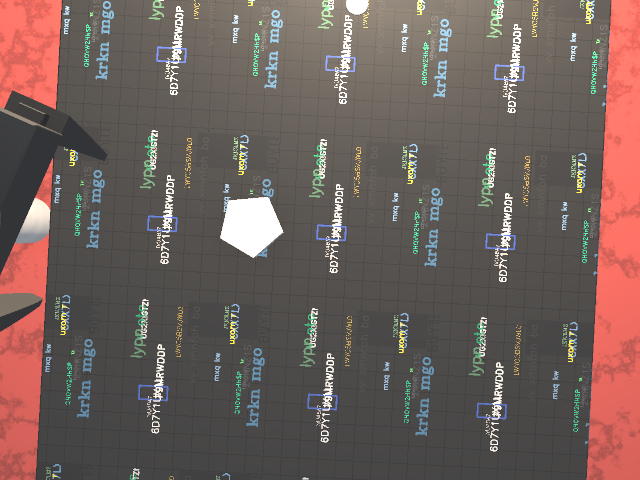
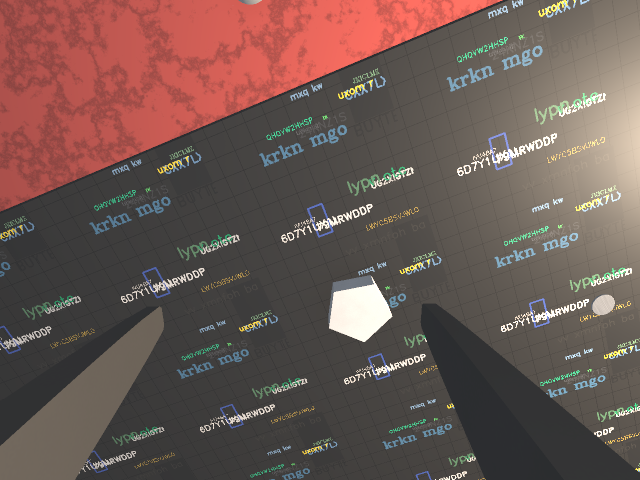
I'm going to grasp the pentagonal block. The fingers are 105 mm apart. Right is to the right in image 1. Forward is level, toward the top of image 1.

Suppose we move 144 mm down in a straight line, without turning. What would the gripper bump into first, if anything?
Nothing
